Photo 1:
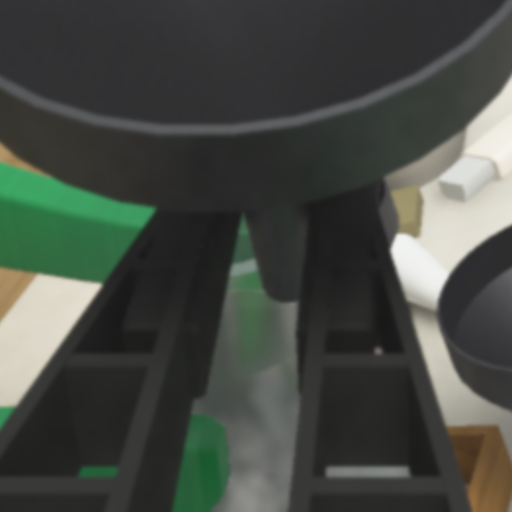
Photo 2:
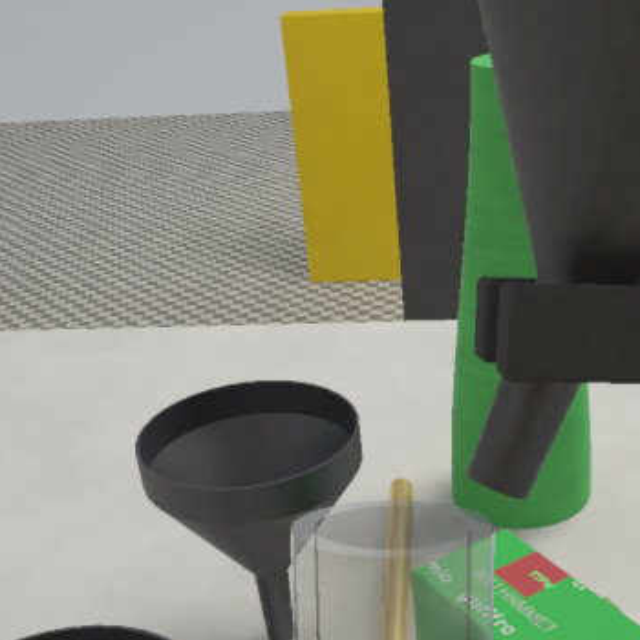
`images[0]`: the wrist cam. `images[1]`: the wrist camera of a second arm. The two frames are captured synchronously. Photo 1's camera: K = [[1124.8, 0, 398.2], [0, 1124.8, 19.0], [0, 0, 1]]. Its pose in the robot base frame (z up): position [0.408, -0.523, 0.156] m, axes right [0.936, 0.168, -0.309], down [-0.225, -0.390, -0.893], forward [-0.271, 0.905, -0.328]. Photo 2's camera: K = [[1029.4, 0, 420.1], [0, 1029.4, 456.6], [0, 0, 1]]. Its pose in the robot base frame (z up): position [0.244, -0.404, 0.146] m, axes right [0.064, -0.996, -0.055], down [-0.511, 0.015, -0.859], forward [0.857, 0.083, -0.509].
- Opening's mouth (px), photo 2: (392,526)
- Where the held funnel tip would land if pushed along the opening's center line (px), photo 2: (496,498)
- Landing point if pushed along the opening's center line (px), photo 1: (290,286)
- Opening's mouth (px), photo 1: (226,229)
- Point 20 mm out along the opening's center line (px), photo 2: (391,338)
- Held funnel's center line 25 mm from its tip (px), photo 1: (274,166)
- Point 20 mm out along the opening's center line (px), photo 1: (216,109)
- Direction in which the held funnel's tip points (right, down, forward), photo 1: [0.00, 0.69, 0.73]
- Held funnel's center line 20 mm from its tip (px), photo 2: (563,326)

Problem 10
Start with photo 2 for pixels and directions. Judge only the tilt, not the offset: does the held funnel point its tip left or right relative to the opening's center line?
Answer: Left
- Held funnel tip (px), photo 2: (496,486)

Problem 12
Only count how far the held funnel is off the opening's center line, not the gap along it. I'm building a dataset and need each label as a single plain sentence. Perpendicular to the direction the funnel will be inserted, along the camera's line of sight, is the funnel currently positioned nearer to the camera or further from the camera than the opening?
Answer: It is positioned further from the camera.

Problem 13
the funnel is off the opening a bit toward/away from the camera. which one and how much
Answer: away, 11.8 mm
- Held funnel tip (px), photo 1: (289,277)
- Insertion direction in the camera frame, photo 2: [0.00, 0.98, 0.21]
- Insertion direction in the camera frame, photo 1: [0.00, 0.90, 0.43]

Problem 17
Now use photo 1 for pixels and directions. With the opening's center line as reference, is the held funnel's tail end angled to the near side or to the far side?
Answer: Near side

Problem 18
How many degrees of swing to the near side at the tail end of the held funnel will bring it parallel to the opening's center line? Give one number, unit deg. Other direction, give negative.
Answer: -21
